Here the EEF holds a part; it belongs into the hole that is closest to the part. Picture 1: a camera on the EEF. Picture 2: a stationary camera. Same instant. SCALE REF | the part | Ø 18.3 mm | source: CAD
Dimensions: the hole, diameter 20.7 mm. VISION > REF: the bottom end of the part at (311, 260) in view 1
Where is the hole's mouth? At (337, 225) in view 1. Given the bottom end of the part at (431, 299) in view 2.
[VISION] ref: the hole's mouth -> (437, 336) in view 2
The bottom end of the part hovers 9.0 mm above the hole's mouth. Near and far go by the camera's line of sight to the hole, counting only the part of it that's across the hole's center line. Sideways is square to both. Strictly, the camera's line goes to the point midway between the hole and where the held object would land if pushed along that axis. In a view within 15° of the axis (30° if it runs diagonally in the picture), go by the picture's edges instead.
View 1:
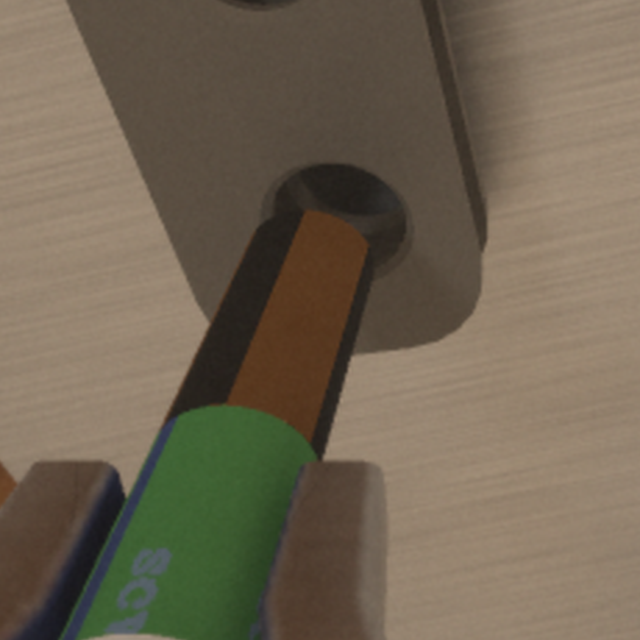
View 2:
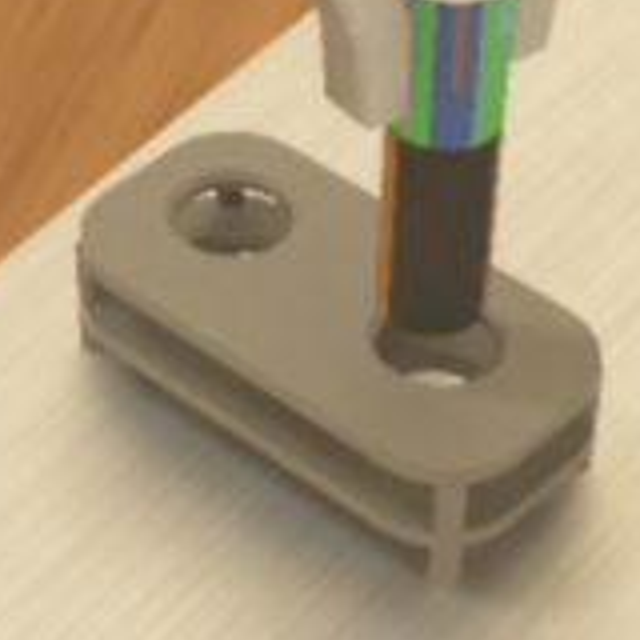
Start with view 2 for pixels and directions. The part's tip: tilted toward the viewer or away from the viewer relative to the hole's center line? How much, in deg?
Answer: 0°

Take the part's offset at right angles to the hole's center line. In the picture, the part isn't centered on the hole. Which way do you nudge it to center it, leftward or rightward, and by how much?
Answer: Rightward, 1.4 mm

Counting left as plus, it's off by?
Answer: 1.4 mm

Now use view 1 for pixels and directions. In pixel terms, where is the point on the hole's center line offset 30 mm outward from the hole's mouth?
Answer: (290, 360)

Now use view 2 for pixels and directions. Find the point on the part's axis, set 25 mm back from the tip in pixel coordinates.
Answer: (440, 178)

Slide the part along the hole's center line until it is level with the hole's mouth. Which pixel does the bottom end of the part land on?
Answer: (428, 341)

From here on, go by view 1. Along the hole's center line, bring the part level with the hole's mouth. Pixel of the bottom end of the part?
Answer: (324, 225)
